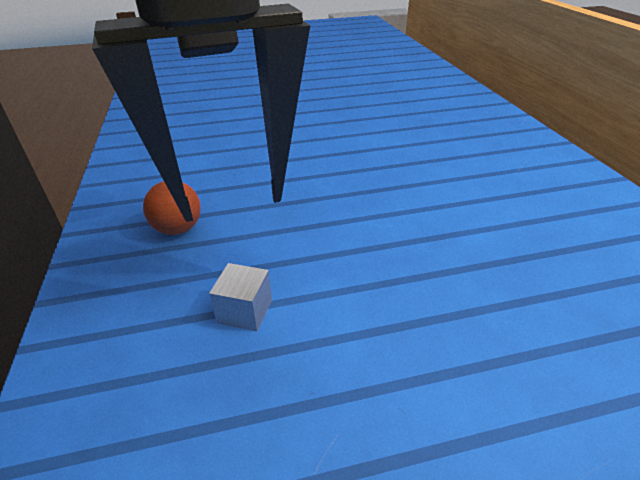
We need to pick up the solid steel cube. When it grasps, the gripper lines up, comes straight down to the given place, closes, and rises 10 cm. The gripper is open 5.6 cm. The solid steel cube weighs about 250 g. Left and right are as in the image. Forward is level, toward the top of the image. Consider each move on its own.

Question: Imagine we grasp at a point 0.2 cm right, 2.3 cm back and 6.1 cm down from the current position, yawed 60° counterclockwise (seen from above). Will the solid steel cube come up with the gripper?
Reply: Yes

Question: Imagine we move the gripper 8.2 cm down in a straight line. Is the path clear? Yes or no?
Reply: No

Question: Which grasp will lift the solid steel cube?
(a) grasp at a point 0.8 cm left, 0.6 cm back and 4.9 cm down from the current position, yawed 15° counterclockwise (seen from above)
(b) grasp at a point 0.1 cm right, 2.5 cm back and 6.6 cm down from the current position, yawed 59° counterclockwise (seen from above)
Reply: (b)
